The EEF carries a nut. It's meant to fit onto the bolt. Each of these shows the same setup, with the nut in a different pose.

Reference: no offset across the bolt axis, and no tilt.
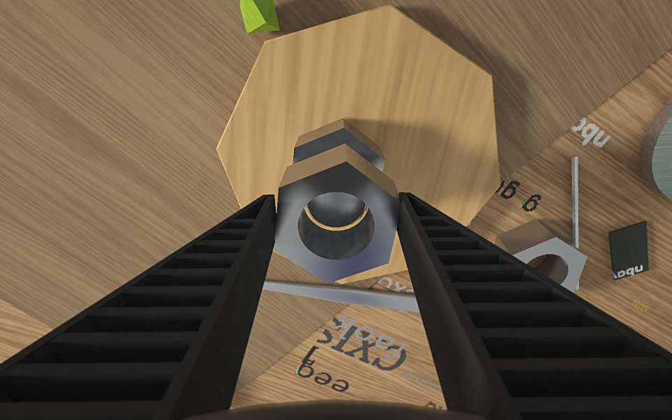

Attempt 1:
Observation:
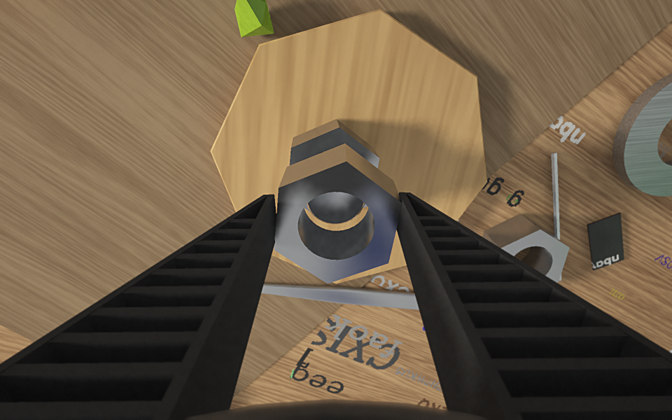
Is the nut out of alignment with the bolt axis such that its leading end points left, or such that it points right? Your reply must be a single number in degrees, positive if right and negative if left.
+3.9

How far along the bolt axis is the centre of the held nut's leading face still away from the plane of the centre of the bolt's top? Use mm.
3.8 mm

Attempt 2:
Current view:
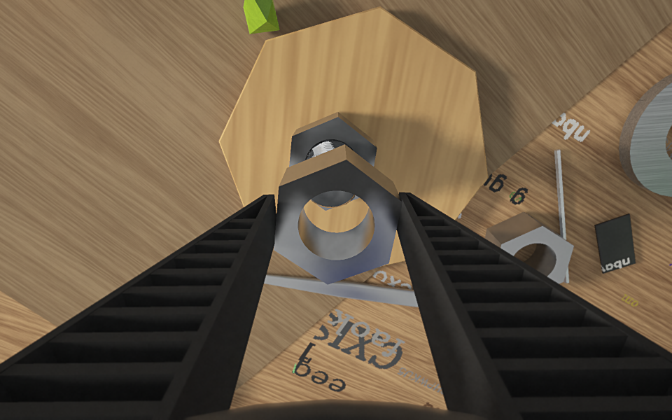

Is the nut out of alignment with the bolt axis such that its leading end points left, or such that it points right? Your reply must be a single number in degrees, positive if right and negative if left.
-0.2

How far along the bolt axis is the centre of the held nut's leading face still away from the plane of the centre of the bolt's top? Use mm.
11.5 mm

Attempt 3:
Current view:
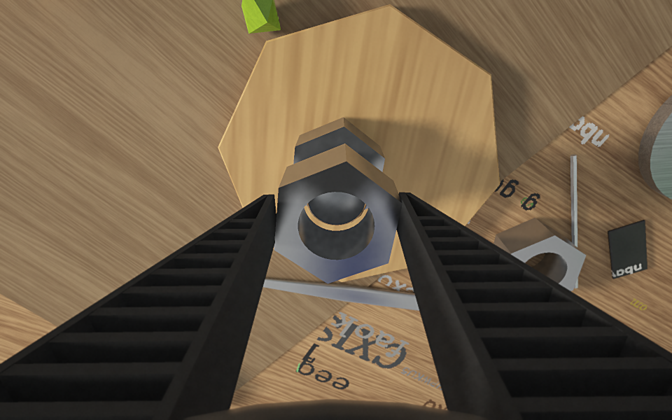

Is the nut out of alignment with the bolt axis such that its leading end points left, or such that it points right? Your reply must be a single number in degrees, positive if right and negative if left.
-0.2

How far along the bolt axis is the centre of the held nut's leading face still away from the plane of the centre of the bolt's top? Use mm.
2.0 mm

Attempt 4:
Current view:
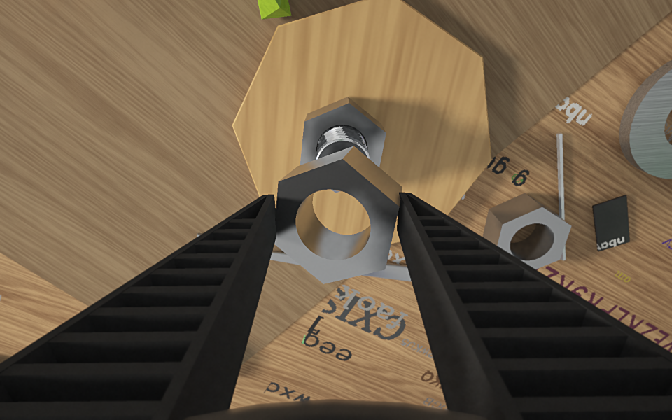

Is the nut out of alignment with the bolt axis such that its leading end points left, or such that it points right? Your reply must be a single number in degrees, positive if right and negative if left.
+11.8

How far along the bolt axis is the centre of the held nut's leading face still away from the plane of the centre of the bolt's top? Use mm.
22.2 mm
